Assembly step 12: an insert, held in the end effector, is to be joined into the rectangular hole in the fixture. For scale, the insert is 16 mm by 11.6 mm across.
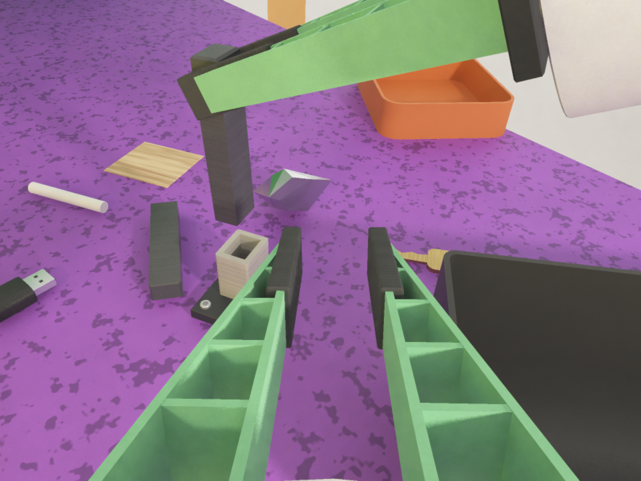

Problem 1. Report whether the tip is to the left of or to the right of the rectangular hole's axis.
Left

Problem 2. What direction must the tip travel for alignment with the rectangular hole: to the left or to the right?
Right

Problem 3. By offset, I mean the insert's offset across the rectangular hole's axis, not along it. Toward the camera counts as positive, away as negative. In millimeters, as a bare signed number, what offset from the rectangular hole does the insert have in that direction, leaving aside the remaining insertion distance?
2.6

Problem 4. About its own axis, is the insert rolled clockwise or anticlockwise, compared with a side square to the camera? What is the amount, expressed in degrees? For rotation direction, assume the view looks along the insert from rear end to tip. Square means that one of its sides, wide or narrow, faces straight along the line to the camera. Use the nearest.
Clockwise, 35°

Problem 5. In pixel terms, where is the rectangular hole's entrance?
(242, 246)

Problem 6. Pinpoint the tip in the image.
(235, 215)

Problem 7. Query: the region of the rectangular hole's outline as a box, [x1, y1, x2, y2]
[222, 233, 261, 259]

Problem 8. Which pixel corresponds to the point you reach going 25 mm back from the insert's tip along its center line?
(229, 169)

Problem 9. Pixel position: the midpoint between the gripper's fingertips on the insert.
(206, 87)

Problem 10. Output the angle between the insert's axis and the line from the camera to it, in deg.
54°

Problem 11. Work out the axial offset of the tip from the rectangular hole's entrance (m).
0.0212 m

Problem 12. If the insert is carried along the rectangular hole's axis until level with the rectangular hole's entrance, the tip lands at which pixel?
(238, 249)

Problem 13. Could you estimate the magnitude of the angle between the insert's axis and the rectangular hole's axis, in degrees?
2°
